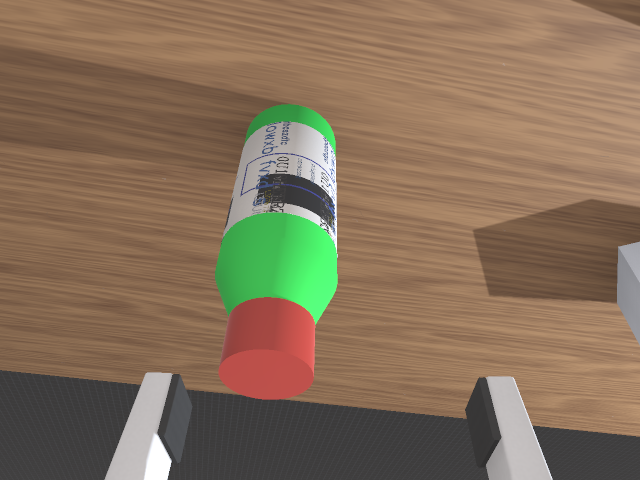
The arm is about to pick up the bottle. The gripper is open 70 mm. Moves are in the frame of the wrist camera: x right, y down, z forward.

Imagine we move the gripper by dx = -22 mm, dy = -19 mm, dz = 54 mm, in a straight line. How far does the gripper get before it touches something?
All the way
